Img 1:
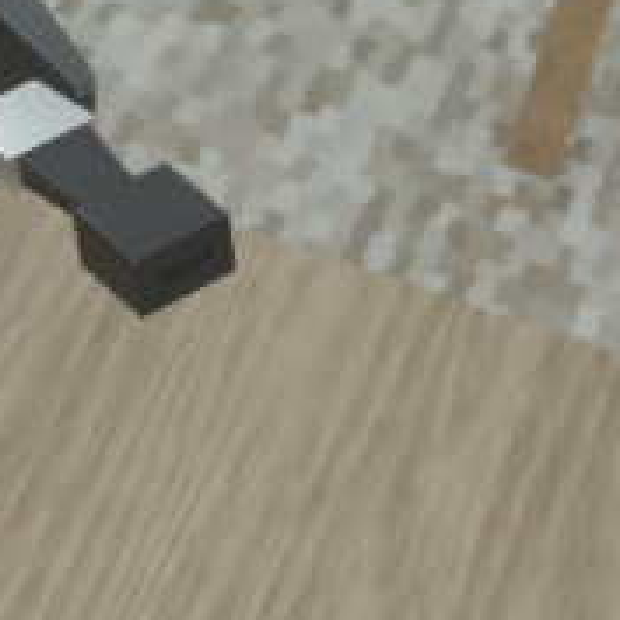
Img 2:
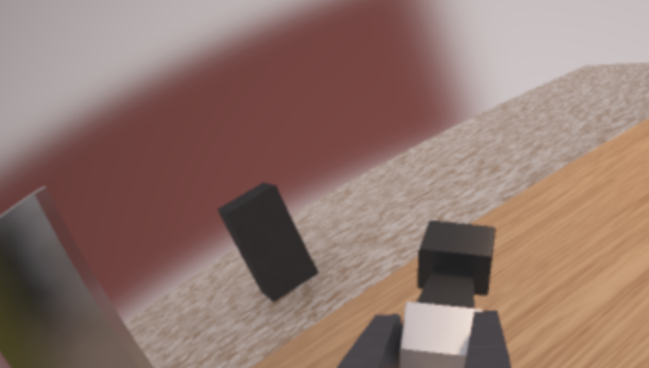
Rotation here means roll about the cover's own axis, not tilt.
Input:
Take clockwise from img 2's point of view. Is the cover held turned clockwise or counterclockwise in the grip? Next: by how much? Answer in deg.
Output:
clockwise, 10°
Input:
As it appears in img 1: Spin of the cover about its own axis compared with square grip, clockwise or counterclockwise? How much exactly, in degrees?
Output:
counterclockwise, 10°
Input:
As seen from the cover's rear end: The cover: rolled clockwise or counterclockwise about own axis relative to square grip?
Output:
clockwise
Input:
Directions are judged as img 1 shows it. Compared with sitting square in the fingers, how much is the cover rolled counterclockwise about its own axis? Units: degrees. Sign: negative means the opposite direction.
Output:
+10
